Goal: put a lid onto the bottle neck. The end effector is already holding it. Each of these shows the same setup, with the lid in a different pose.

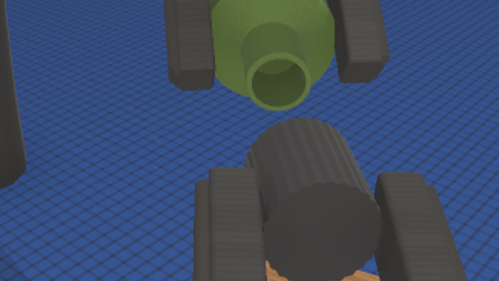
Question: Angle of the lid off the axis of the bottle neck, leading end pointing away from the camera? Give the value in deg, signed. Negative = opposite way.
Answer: +5
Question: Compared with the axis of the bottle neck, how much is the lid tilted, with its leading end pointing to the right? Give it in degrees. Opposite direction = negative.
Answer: -5
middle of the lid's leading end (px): (297, 166)

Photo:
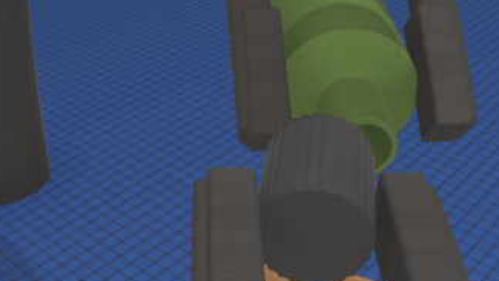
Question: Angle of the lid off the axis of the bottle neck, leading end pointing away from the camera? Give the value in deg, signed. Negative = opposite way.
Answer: +4
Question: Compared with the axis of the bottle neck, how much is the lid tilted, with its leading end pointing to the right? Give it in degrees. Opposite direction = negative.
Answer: +9
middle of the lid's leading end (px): (320, 160)

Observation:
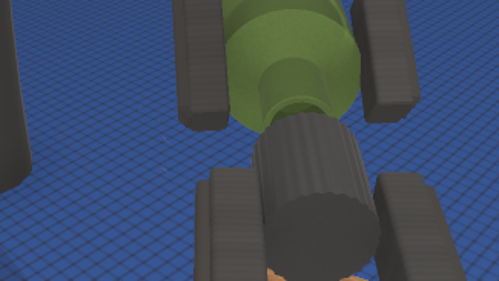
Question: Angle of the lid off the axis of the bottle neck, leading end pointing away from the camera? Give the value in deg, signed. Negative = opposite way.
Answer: 0
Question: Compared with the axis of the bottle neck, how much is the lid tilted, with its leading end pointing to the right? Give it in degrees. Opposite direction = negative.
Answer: 0
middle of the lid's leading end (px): (305, 158)

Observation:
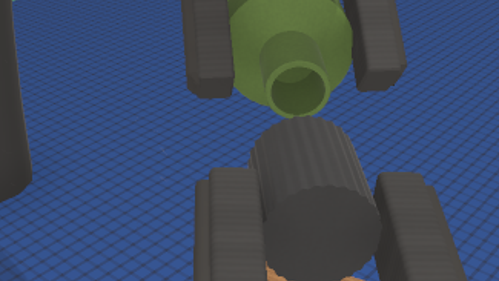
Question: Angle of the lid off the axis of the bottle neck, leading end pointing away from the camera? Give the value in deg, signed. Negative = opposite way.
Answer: +3
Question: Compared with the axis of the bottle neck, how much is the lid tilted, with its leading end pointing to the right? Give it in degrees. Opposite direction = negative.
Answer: -2
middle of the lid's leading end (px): (301, 163)

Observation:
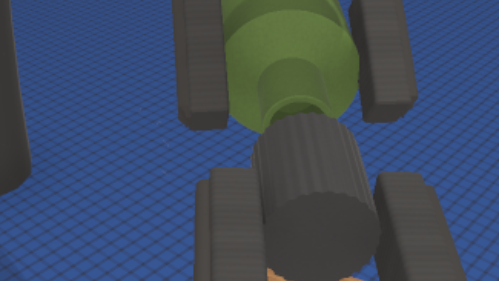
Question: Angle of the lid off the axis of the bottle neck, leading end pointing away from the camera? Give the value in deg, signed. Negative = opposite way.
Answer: 0
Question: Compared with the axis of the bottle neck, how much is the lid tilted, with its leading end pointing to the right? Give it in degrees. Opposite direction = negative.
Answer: 0
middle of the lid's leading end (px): (304, 158)

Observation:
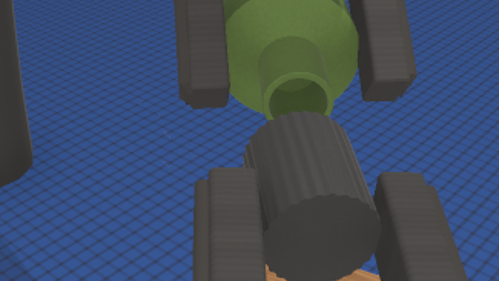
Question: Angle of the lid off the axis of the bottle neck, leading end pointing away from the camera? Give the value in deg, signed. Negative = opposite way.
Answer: -3
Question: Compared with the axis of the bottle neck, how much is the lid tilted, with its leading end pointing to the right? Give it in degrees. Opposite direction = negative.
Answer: -5
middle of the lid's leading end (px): (296, 156)

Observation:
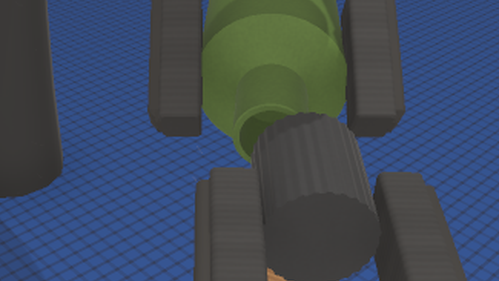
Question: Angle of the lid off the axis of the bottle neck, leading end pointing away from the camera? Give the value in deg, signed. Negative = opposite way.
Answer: -1
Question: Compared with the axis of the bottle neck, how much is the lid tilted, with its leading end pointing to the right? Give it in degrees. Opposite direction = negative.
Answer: -5
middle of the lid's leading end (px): (305, 158)

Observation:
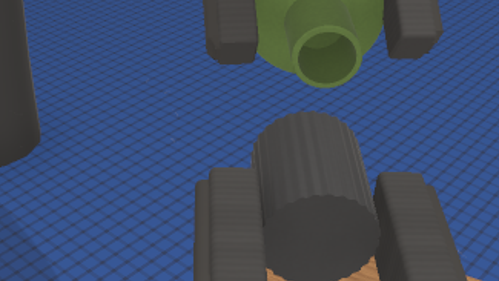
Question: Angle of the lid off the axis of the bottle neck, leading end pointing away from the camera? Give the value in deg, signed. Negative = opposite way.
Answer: 0
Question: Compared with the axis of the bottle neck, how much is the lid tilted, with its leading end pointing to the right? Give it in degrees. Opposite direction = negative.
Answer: 0
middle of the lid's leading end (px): (305, 156)
